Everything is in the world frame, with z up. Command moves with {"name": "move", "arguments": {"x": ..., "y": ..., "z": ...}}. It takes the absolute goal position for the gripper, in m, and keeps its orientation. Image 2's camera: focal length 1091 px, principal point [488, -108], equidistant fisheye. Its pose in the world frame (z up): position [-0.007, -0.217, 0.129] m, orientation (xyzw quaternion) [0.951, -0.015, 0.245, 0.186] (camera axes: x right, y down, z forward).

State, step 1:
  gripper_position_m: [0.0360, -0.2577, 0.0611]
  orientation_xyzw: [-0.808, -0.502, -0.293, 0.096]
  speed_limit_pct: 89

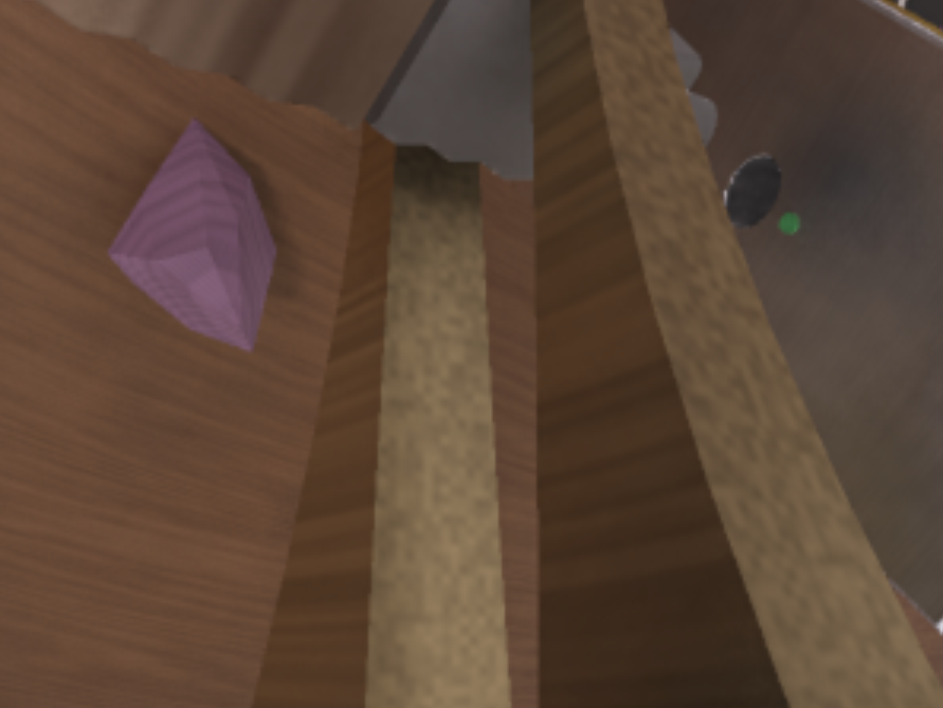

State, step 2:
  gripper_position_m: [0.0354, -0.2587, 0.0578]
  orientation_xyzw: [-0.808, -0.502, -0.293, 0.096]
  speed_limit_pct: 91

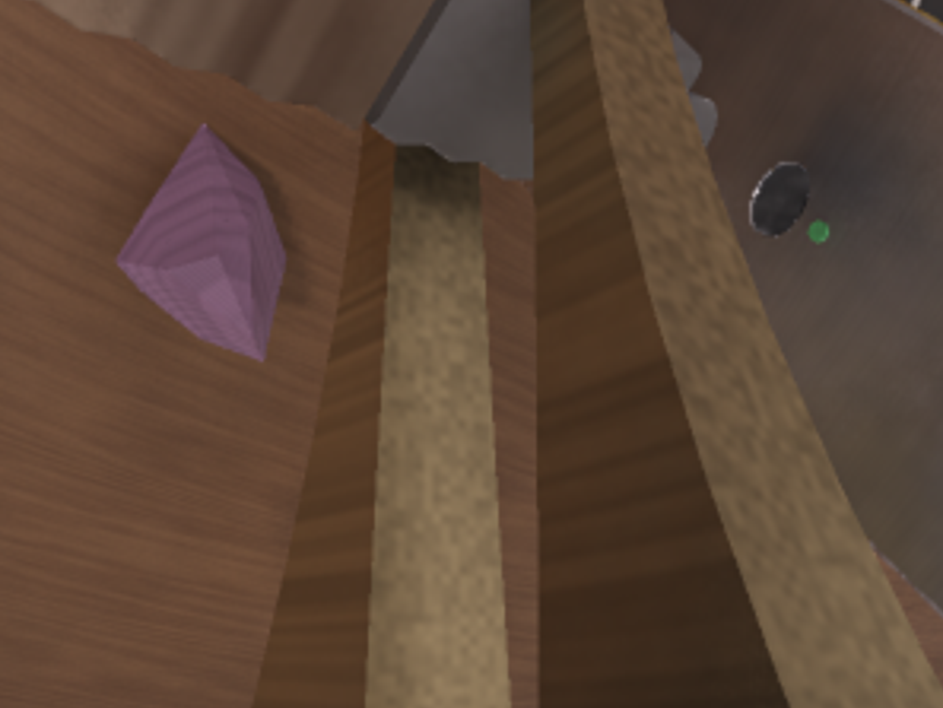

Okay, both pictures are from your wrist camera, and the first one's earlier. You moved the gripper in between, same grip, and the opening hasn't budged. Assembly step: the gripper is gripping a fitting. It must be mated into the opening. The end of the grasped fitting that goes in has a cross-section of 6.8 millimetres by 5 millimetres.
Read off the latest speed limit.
91%
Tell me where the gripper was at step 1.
[0.0360, -0.2577, 0.0611]
